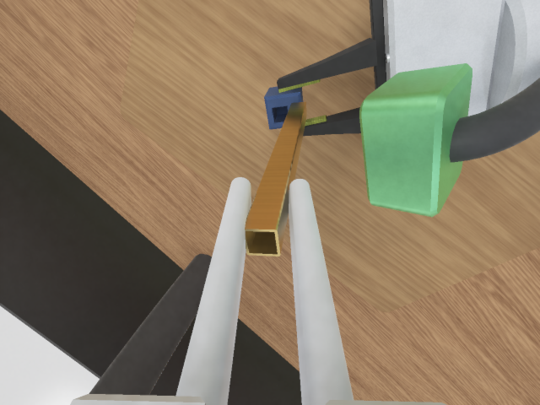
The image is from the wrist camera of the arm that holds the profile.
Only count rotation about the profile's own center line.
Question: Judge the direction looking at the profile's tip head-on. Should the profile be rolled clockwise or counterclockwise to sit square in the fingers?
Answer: counterclockwise
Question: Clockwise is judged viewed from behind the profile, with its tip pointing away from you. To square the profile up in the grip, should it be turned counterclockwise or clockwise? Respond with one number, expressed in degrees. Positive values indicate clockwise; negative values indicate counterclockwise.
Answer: 7.9
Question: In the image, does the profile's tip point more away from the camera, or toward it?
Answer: away
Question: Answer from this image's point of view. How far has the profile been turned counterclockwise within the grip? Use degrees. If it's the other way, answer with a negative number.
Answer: 7.9
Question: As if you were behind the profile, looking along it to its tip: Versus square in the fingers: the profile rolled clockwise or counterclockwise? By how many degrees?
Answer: 7.9° counterclockwise
